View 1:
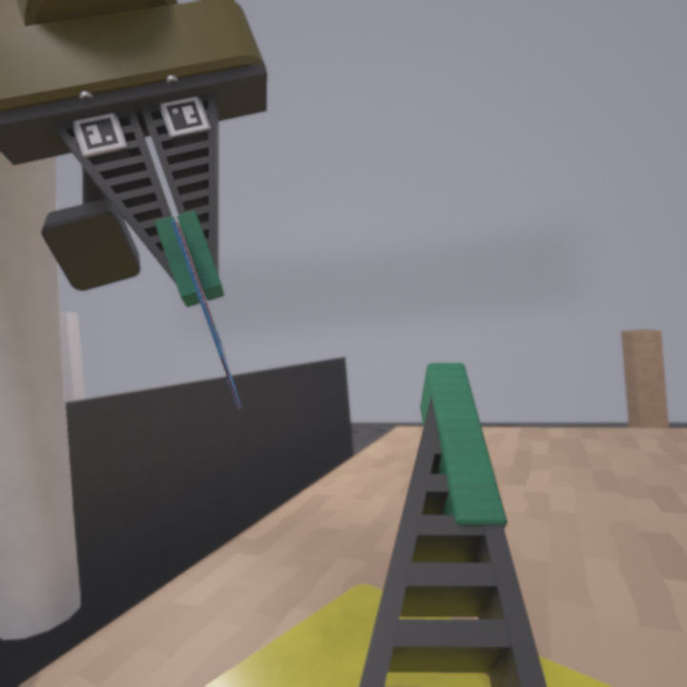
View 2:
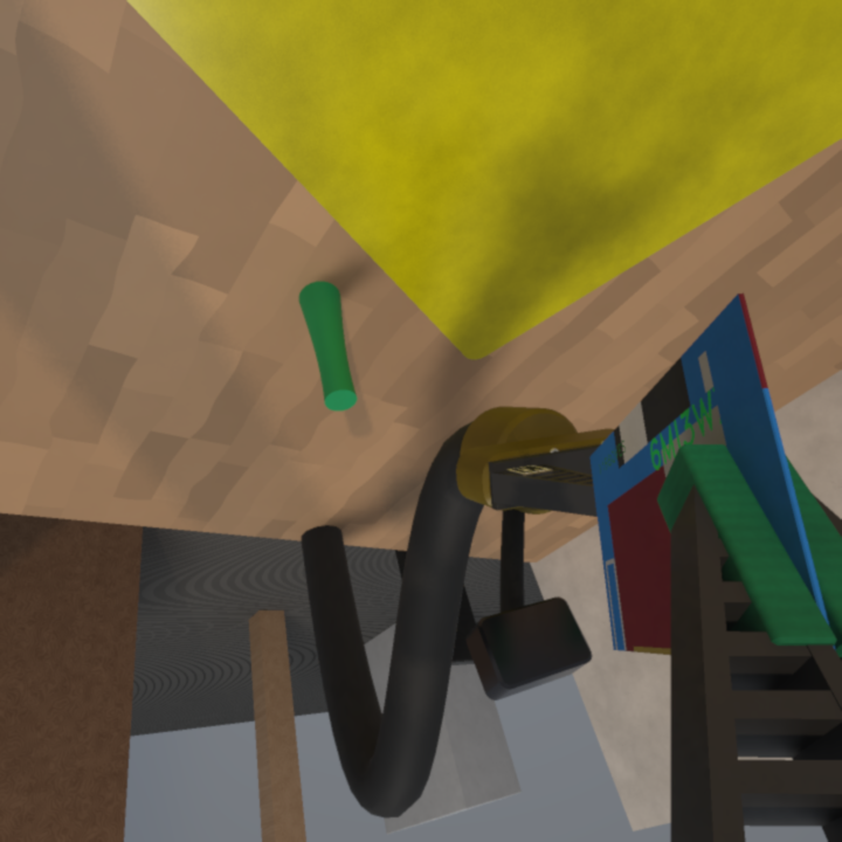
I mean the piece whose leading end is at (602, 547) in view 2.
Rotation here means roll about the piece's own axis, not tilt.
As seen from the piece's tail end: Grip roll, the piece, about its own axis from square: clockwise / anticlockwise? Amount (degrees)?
0°

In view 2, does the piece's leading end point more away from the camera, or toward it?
away
